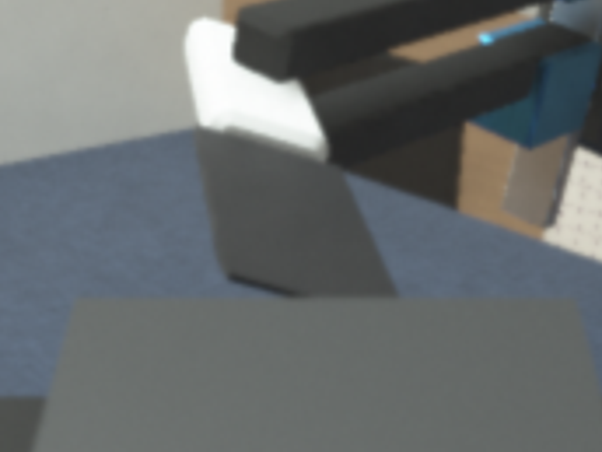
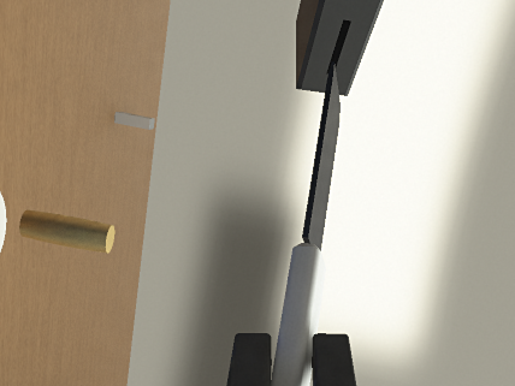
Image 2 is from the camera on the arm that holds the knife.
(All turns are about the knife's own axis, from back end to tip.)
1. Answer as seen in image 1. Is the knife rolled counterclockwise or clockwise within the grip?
Clockwise

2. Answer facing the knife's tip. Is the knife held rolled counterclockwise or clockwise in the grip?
Clockwise

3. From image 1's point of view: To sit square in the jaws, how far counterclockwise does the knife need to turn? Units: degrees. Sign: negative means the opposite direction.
10.0

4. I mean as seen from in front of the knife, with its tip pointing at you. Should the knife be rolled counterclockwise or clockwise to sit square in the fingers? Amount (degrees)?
Counterclockwise, 10.0°
